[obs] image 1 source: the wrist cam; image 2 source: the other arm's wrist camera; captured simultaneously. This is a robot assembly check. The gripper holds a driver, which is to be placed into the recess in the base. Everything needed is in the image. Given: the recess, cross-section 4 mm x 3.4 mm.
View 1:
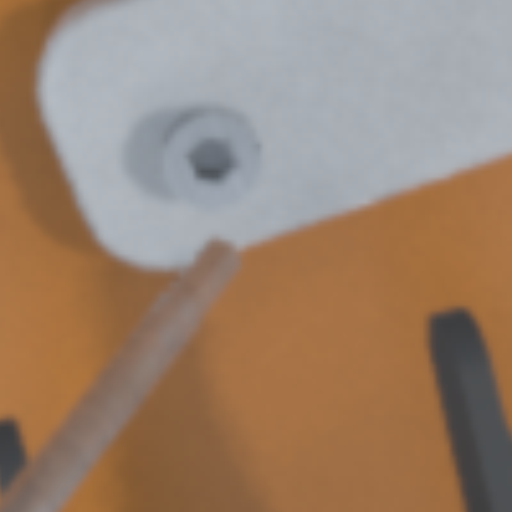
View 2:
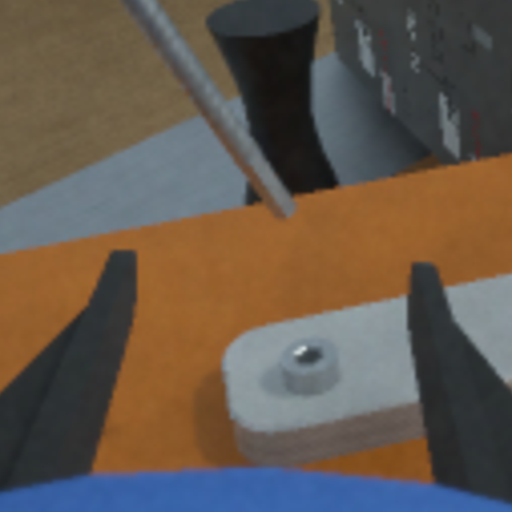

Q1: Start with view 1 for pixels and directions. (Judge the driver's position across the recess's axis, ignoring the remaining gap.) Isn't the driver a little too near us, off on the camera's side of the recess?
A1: No

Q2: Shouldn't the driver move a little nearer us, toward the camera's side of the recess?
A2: Yes

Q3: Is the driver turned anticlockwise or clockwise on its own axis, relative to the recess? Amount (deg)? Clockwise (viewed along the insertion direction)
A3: Can't tell exactly from this view: somewhere between 16° clockwise and 14° anticlockwise. I'd look again from closer, or from another side.

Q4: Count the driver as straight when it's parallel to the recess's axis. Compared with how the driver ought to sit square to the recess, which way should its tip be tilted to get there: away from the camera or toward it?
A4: Away from the camera

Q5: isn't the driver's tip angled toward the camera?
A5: yes

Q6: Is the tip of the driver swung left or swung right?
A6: It's swung right.

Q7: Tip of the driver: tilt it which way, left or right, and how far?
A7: 20° to the left
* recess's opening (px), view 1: [211, 162]
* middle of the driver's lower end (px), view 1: [221, 256]
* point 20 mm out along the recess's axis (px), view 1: [213, 228]
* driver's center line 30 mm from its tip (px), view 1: [78, 441]
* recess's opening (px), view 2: [308, 355]
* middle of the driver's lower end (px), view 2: [286, 212]
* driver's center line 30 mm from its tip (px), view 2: [162, 34]
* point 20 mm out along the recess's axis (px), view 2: [289, 238]
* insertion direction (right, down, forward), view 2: [0.10, 0.87, 0.48]
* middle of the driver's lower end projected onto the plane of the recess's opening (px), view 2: [311, 359]
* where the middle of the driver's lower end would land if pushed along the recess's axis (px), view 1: [218, 173]

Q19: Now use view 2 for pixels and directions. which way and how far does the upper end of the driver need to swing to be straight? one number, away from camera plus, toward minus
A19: +4°

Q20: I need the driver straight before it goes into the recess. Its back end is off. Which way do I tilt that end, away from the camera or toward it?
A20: Away from the camera.
